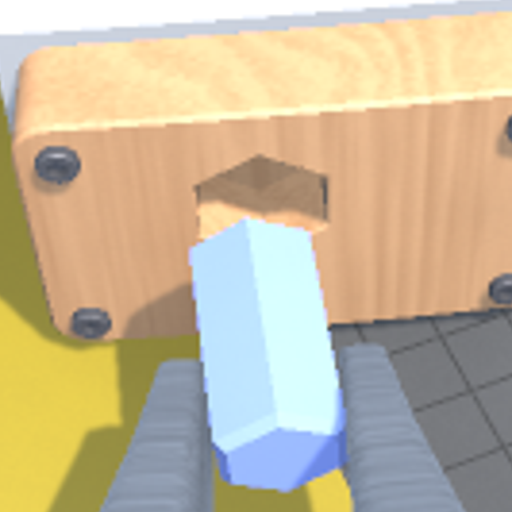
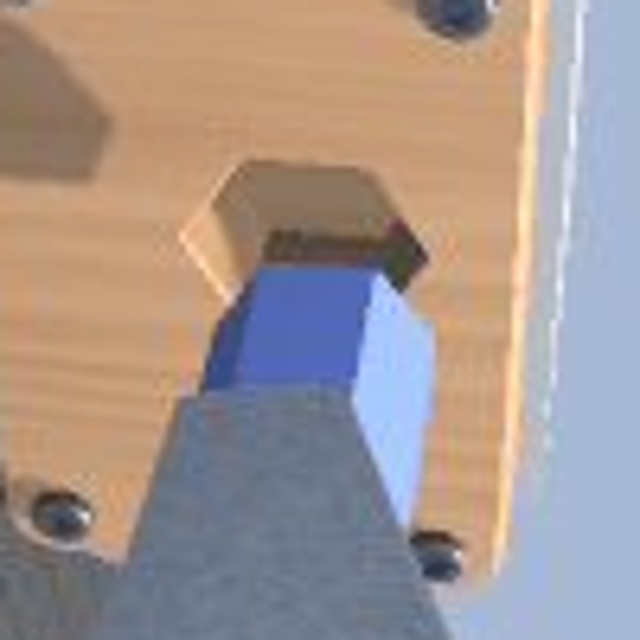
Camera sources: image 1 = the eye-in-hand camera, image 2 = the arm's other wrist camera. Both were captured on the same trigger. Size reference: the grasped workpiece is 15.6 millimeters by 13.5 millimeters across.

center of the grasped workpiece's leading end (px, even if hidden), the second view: [327, 323]
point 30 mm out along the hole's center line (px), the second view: [233, 545]
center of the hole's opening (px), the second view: [304, 248]
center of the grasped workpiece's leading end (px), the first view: [251, 254]
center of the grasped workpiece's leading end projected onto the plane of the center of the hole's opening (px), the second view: [346, 234]
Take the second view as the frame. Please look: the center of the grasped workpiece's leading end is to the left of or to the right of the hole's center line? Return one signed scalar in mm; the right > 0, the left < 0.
2.7
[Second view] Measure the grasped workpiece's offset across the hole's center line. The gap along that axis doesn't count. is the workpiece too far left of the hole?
no
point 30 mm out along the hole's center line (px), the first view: [279, 413]
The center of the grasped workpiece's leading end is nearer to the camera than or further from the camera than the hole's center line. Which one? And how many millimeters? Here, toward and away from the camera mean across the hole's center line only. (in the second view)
2.2 mm nearer
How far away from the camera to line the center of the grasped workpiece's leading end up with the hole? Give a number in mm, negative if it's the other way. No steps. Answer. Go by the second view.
2.2
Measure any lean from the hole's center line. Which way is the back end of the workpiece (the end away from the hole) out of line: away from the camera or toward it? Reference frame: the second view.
Away from the camera
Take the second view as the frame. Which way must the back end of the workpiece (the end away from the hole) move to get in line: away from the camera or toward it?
Toward it
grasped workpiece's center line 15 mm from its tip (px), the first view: [267, 359]
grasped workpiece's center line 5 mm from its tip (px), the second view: [316, 374]
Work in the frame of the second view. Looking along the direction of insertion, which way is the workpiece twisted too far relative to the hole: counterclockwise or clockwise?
counterclockwise
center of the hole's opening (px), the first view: [262, 207]
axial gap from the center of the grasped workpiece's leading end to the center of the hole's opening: 9.8 mm
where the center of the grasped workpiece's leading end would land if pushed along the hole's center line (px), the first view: [246, 191]
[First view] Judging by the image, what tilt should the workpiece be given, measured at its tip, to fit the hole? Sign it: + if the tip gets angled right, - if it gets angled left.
3°
